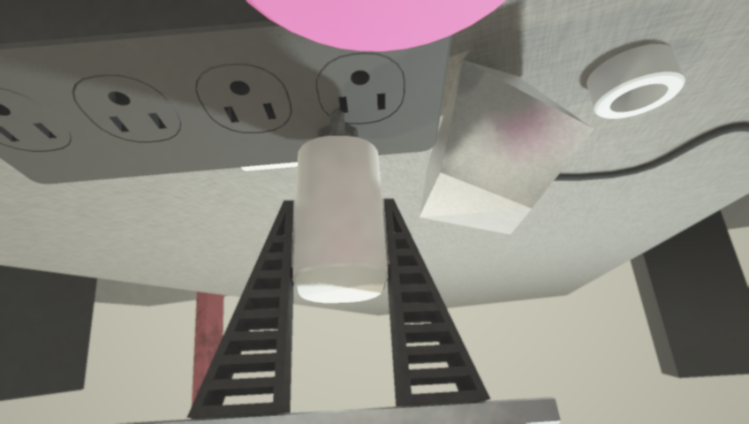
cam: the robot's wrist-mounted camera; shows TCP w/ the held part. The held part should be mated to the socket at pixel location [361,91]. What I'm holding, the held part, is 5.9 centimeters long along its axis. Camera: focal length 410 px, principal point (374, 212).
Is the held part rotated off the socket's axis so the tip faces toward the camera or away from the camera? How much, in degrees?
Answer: 0 degrees
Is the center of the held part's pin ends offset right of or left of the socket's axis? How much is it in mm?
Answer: 8.7 mm left
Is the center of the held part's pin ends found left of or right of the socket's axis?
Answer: Left
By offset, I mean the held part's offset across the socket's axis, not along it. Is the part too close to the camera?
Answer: No.
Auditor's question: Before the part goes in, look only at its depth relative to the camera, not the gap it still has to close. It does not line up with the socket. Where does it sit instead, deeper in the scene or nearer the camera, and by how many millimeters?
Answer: Deeper in the scene, 15.1 mm
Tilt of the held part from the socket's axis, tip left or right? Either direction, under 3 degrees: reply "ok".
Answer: ok
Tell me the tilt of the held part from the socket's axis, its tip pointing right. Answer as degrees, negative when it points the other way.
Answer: 1
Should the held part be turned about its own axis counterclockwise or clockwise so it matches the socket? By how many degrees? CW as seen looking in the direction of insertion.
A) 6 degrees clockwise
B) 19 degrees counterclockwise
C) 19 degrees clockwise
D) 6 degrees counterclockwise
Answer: D
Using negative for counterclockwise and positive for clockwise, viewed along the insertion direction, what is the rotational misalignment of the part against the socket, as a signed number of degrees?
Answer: +6°
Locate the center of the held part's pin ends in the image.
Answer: (337, 125)
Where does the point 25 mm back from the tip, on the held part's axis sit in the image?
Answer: (338, 185)
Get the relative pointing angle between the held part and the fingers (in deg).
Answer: 0
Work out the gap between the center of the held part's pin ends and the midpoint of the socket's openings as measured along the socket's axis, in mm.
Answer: 0.3
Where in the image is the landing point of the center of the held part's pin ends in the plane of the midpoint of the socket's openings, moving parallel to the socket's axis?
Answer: (337, 125)
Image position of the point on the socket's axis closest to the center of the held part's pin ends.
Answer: (361, 92)
